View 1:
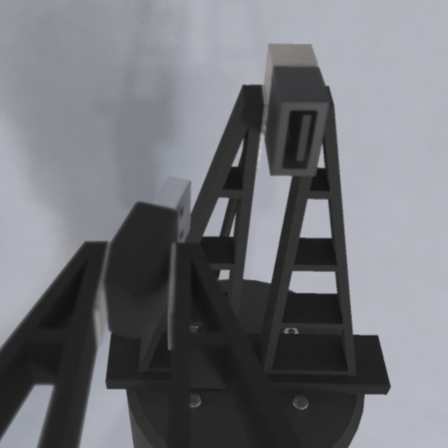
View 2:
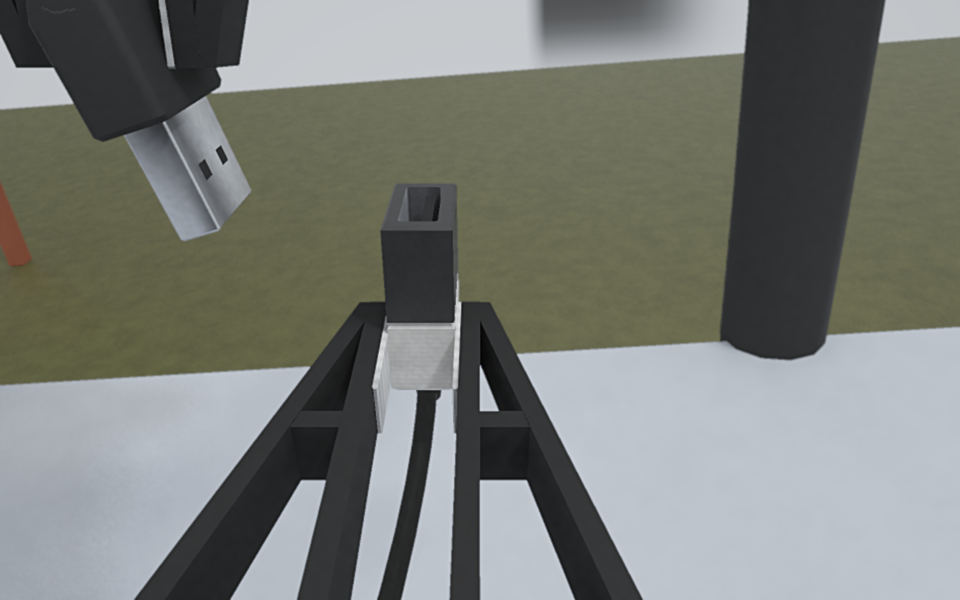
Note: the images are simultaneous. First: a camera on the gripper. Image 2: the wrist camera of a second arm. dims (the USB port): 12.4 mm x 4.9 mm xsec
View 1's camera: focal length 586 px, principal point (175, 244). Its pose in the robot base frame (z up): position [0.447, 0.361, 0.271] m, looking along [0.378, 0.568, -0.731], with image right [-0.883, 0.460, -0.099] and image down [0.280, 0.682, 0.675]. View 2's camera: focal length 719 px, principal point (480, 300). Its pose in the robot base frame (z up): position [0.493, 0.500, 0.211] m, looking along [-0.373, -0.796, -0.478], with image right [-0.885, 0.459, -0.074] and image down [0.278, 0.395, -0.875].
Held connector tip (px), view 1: (179, 203)
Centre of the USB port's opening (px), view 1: (299, 140)
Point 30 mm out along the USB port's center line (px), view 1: (326, 254)
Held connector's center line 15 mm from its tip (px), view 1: (152, 253)
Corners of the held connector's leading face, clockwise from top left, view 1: (168, 175), (191, 179), (190, 229), (168, 224)
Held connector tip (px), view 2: (219, 215)
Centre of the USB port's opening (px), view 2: (421, 203)
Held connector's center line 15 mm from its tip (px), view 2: (151, 83)
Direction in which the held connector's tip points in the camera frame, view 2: [0.30, 0.85, 0.44]
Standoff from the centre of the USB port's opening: 0.31 cm
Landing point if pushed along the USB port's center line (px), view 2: (224, 241)
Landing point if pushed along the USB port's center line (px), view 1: (180, 193)
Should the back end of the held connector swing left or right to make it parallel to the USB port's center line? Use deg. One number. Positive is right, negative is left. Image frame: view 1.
17.1
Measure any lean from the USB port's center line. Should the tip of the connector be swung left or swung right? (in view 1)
It should be swung left.
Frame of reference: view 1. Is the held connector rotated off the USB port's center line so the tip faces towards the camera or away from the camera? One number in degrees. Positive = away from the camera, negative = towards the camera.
3.0
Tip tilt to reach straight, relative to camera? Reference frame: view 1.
3.0° toward the camera.
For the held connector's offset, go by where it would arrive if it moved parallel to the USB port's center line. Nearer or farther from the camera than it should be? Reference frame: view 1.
farther
